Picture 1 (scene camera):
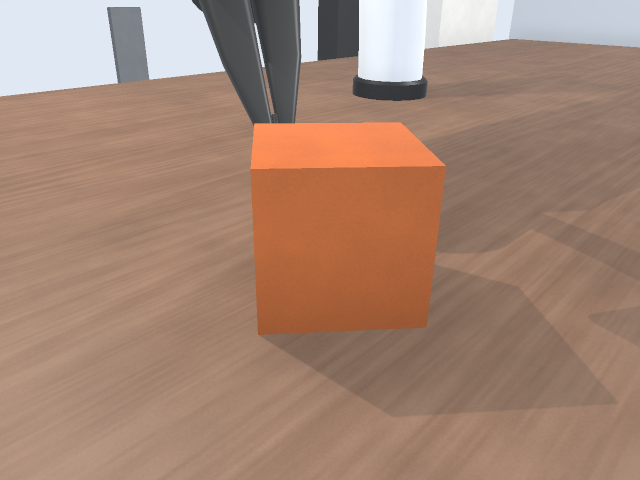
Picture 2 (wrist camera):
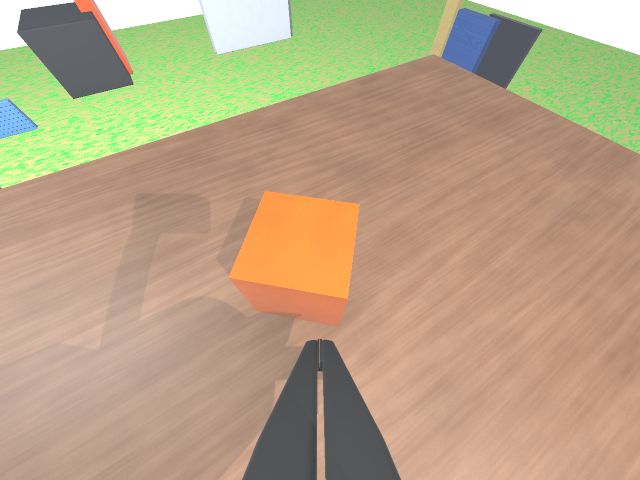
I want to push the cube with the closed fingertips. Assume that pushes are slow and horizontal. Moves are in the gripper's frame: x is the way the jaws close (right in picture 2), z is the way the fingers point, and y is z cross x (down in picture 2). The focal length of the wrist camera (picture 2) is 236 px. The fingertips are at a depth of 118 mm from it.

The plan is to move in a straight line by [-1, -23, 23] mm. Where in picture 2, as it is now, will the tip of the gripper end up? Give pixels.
[318, 282]

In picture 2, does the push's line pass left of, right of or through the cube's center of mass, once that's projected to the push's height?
Right of it

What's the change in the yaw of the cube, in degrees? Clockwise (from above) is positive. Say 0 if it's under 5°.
-7
